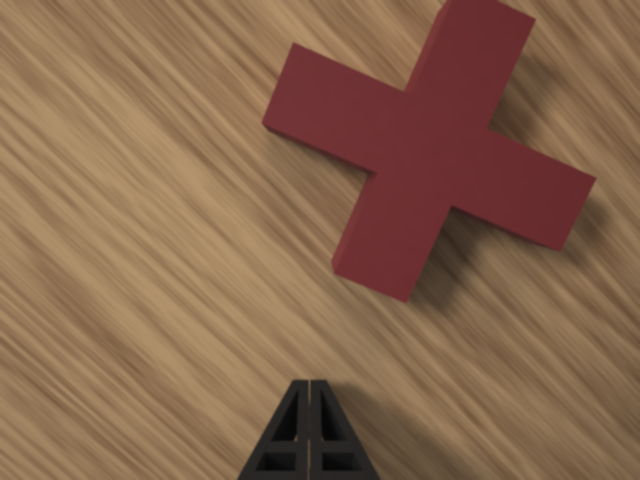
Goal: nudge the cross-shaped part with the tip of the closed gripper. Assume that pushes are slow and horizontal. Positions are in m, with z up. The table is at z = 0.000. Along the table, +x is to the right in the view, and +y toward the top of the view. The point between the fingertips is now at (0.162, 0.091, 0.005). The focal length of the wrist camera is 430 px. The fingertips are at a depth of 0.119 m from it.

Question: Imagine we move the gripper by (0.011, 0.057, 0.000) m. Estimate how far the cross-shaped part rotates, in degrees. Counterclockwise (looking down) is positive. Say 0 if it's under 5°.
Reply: -18
